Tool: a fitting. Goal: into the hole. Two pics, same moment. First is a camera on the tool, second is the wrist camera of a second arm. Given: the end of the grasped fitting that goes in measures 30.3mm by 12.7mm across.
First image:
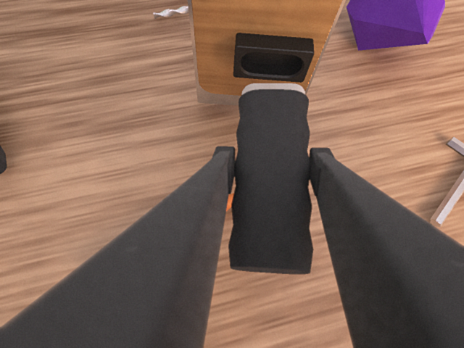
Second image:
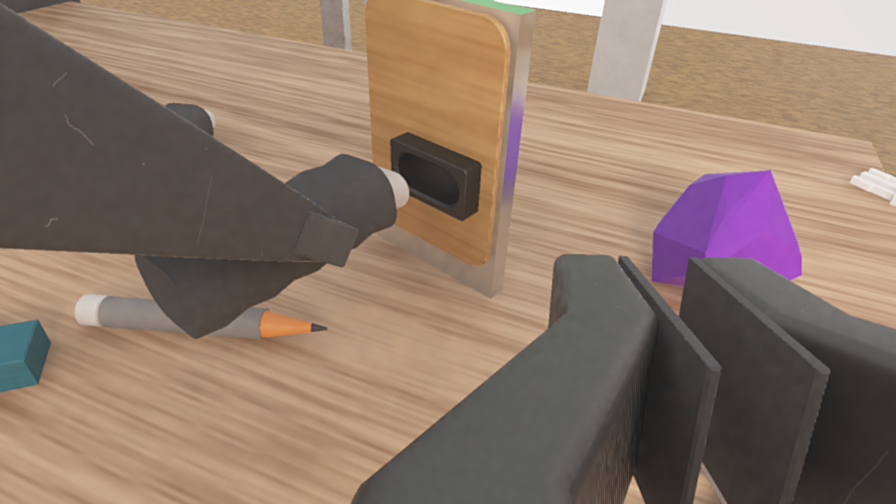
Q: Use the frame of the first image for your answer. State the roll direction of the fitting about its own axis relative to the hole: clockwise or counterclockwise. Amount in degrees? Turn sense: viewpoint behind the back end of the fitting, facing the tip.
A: 7° counterclockwise
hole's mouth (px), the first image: (271, 65)
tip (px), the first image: (273, 91)
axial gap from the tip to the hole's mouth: 24 mm
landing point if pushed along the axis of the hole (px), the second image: (425, 159)
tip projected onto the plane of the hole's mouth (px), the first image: (273, 53)
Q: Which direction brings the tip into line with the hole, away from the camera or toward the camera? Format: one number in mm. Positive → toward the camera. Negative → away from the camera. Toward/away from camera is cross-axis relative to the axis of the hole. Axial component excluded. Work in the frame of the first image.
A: -9
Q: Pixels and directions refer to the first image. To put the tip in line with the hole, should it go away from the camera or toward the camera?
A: away
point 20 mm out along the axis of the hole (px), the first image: (271, 95)
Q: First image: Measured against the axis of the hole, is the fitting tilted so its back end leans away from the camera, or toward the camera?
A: away
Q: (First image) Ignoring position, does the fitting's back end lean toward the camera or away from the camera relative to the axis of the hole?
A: away
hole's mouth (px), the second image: (425, 179)
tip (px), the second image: (381, 181)
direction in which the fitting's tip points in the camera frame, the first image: [0.07, -0.93, 0.37]
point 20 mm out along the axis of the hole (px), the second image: (390, 198)
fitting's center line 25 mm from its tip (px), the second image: (328, 209)
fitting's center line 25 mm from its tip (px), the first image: (272, 137)
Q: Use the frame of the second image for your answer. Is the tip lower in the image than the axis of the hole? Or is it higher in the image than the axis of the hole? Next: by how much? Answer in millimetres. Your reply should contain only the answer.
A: 7 mm higher
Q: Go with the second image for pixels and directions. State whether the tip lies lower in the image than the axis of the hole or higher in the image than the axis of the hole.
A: higher
